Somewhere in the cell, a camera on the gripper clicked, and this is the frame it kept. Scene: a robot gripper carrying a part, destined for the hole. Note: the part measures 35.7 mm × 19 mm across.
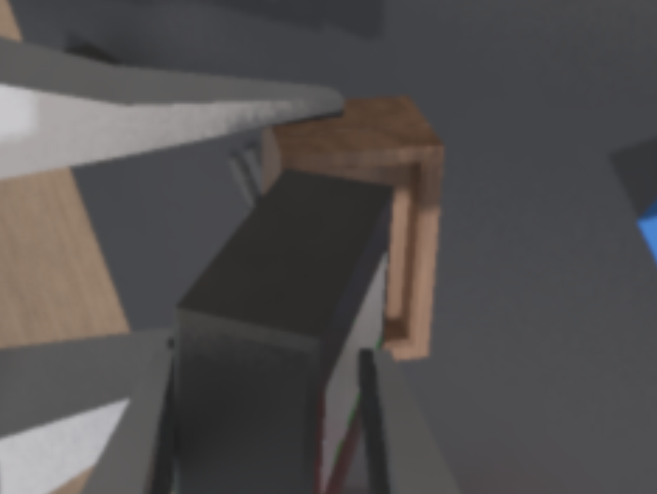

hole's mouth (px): [358, 262]
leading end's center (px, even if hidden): [336, 269]
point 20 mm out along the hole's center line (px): [386, 328]
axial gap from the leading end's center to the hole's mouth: 17 mm
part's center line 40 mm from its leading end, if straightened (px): [402, 449]
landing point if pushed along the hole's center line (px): [316, 216]
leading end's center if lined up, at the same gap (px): [381, 318]

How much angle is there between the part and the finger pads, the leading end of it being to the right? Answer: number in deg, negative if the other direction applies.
18.5

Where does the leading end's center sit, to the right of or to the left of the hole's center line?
left

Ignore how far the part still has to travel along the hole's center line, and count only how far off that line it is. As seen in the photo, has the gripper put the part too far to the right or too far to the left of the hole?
It has put it too far to the left.

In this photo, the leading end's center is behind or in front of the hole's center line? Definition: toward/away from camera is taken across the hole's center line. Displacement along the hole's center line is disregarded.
in front

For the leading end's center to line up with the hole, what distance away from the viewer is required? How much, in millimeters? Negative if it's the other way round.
13

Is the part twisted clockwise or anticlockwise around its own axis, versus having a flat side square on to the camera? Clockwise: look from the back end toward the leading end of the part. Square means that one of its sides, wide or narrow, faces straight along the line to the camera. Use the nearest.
anticlockwise

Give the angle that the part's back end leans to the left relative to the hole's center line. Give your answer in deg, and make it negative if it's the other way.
24.7

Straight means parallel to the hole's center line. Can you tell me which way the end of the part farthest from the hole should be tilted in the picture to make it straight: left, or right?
Right

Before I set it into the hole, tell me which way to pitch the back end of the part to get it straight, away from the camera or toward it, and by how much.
Away from the camera by 14.2°

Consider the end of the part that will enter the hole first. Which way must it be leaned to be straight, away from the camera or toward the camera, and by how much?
Toward the camera, 14.2°
